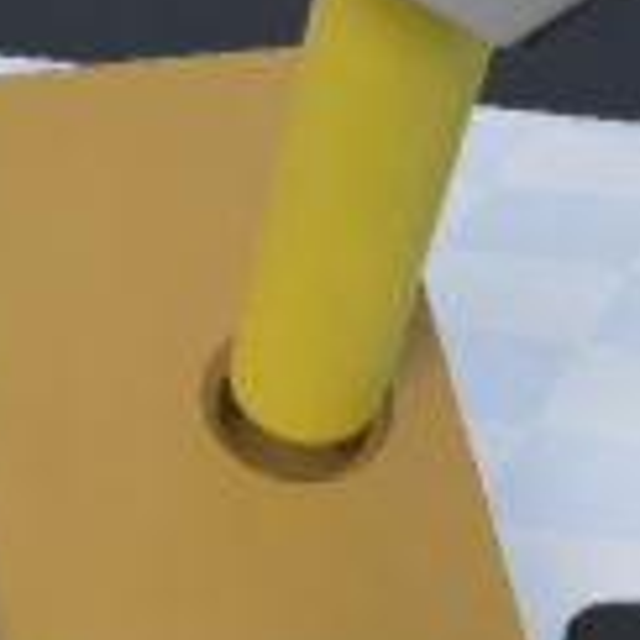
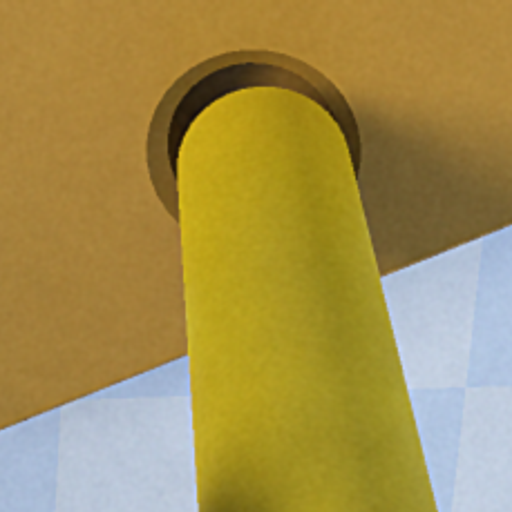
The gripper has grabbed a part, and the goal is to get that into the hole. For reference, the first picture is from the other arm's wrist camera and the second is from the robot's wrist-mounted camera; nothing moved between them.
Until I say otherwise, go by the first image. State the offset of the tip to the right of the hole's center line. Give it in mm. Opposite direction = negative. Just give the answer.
0.3

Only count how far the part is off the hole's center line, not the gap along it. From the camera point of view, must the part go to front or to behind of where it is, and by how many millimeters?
To front, 0.9 mm

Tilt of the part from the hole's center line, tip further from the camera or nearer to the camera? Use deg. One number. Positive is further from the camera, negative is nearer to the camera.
-2.2

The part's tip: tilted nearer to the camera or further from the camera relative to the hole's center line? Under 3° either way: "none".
none
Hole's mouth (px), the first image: (297, 399)
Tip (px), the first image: (307, 377)
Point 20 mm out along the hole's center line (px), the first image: (330, 289)
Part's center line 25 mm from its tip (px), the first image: (348, 225)
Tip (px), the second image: (264, 170)
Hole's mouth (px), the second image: (254, 154)
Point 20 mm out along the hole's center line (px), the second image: (257, 244)
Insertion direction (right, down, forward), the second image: [-0.06, -0.59, 0.80]
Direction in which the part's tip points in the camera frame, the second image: [-0.10, -0.58, 0.81]
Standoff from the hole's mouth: 3.0 mm
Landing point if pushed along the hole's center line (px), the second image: (263, 158)
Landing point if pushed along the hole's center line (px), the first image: (302, 393)

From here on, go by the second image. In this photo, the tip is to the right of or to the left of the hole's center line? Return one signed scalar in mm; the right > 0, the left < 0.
0.9
